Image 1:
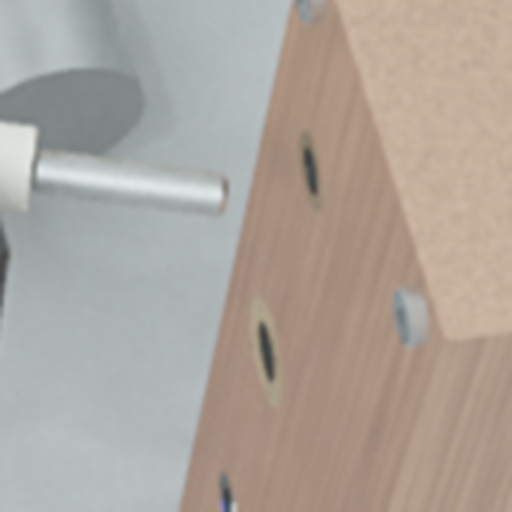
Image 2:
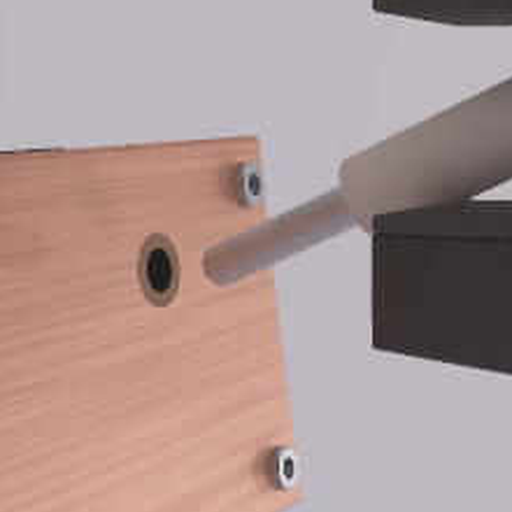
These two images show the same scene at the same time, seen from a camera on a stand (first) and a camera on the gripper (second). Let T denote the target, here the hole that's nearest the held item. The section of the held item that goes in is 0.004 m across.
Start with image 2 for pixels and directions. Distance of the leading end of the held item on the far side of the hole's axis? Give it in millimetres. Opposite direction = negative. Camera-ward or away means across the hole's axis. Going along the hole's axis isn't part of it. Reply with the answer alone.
-2.2
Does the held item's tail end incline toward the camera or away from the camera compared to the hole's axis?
toward
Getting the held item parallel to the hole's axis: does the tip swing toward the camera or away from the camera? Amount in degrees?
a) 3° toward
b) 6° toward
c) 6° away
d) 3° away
a
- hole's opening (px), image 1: x=311, y=170
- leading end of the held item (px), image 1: x=227, y=195
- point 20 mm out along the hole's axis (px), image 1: x=97, y=202
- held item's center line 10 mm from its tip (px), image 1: x=117, y=181
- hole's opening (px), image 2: x=159, y=270
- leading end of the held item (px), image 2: x=212, y=270
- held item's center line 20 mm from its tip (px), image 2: x=383, y=189
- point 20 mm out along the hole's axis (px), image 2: x=336, y=260
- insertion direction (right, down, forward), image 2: [-0.95, 0.10, 0.31]
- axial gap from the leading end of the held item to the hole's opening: 7.7 mm
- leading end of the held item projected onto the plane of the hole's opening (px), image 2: x=147, y=273
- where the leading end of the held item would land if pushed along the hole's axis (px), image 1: x=308, y=184
